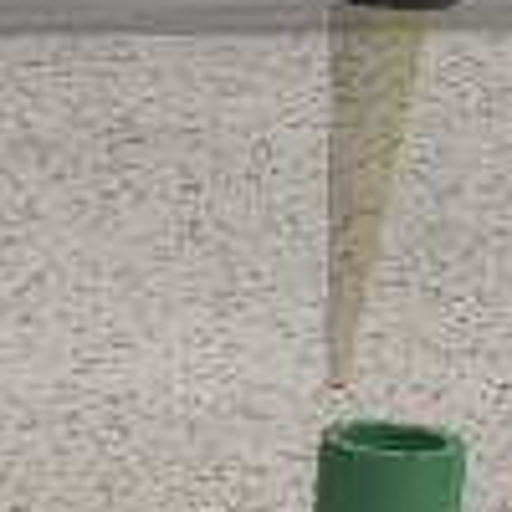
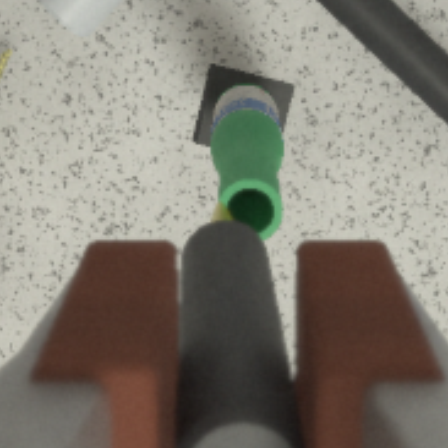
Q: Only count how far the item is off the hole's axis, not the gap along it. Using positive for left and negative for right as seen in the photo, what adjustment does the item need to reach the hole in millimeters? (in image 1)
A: -4.4 mm
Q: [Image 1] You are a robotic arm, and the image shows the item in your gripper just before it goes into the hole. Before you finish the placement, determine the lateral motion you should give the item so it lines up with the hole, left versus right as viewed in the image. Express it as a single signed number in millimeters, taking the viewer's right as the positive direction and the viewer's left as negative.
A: +4.4 mm
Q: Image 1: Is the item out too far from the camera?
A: No
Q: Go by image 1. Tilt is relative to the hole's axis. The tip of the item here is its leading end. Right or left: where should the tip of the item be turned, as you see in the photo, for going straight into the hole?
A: right
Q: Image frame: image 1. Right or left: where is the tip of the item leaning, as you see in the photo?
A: left
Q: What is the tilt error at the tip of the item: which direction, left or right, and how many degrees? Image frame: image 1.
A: Left, 2°
